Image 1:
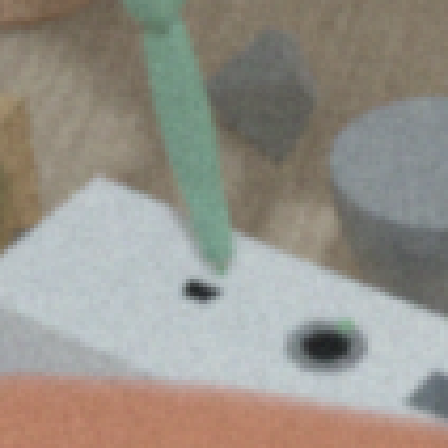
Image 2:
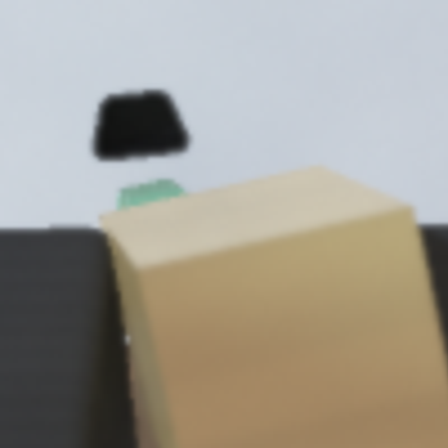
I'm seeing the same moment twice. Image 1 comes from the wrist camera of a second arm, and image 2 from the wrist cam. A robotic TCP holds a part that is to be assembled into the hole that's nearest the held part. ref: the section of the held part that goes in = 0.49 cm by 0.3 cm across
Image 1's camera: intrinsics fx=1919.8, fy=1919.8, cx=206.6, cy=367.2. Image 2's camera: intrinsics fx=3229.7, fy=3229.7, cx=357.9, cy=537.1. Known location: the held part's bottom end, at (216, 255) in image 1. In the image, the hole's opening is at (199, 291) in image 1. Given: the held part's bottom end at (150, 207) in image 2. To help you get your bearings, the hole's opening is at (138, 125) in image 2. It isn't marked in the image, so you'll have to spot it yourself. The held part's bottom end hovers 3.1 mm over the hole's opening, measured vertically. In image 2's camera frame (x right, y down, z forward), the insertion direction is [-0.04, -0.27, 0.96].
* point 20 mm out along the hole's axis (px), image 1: (191, 169)
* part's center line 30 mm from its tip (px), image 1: (173, 71)
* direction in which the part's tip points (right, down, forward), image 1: [0.18, 0.71, 0.68]
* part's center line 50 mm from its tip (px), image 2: (222, 280)
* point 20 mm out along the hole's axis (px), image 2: (130, 181)
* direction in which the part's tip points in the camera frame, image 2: [-0.13, -0.16, 0.98]
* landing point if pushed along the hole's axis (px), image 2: (151, 198)
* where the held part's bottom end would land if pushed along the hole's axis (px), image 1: (217, 273)
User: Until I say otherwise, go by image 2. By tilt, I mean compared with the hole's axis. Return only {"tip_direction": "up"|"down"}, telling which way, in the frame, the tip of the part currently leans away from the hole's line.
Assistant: {"tip_direction": "down"}
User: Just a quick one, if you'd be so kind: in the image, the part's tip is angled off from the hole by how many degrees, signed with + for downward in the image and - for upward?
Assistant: +6°
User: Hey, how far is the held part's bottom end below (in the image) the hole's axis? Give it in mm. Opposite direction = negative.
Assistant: 4.4
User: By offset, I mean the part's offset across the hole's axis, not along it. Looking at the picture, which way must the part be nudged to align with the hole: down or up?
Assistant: Up
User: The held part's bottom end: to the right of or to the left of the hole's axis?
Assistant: right
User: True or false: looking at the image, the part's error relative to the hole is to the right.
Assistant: True
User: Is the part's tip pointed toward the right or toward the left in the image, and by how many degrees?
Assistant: Toward the left, 5°
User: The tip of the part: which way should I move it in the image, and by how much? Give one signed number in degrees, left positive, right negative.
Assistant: -5°
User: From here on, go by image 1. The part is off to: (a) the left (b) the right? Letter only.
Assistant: b
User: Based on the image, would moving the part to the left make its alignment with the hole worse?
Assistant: No
